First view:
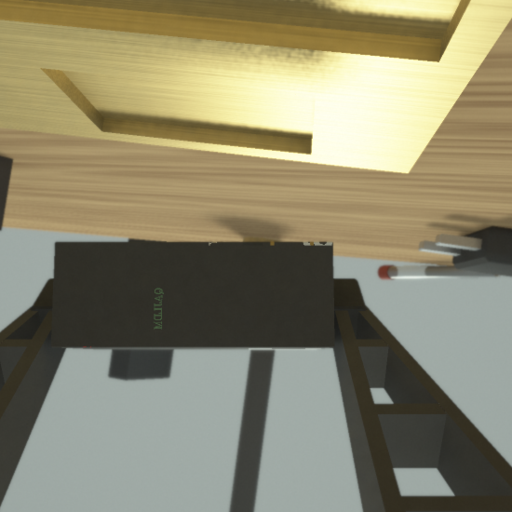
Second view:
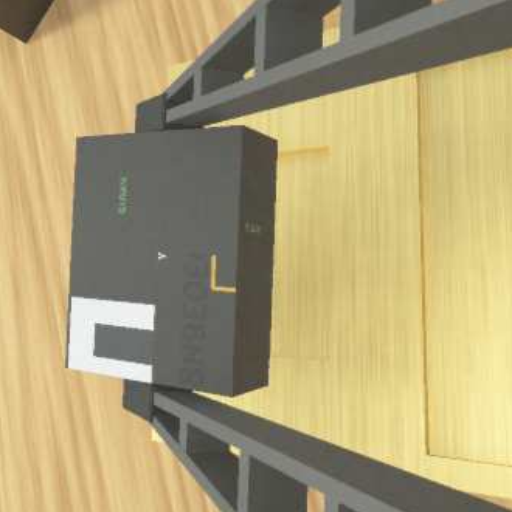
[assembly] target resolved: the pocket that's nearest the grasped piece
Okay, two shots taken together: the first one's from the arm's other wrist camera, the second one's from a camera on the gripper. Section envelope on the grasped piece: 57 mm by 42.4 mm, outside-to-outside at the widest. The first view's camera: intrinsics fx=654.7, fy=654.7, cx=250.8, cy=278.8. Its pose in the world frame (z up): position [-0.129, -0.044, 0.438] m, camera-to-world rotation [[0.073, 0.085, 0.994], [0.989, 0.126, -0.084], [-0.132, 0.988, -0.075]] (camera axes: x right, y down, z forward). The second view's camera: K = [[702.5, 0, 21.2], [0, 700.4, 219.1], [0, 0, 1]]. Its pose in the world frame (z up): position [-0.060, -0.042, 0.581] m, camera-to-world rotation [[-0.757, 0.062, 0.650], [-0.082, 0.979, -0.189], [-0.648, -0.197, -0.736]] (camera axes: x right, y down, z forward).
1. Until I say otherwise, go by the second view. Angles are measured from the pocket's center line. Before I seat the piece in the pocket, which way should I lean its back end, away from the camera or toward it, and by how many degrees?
Away from the camera, by 4 degrees.

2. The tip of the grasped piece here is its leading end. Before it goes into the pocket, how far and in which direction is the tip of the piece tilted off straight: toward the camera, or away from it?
4° away from the camera

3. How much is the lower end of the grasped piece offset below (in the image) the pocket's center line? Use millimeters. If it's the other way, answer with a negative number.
+6.9

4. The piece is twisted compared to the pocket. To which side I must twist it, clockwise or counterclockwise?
Counterclockwise

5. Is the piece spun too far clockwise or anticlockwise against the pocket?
clockwise

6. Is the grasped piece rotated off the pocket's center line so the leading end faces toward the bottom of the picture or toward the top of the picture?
Up

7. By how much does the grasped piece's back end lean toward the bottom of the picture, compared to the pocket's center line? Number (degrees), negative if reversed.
+7
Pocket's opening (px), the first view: x=192, y=116
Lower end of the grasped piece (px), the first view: x=201, y=257
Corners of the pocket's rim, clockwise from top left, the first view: x=40, y=68, x=315, y=96, x=311, y=154, x=102, y=131
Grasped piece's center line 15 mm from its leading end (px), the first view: x=201, y=320
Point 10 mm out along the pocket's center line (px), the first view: x=186, y=157
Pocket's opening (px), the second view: x=250, y=252
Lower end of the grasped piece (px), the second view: x=189, y=257
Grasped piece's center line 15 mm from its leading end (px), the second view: x=160, y=256
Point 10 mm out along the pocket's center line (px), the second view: x=235, y=246
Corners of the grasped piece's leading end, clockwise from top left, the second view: x=121, y=149, x=278, y=140, x=269, y=385, x=111, y=359
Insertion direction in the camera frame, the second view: [0.65, 0.20, 0.74]
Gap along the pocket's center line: 32.9 mm
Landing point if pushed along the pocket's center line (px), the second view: x=243, y=275
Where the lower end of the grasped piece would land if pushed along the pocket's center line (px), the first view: x=220, y=122

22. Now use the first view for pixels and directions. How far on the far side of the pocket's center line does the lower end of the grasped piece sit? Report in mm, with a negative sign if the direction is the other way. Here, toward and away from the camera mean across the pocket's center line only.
+0.7
